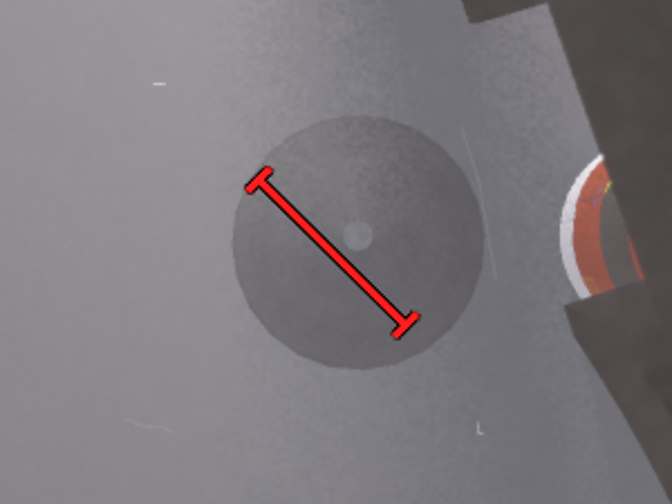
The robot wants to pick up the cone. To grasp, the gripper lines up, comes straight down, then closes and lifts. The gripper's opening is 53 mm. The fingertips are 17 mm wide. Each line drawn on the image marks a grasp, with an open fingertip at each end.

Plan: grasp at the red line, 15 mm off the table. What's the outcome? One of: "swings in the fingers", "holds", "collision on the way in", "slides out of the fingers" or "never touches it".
slides out of the fingers
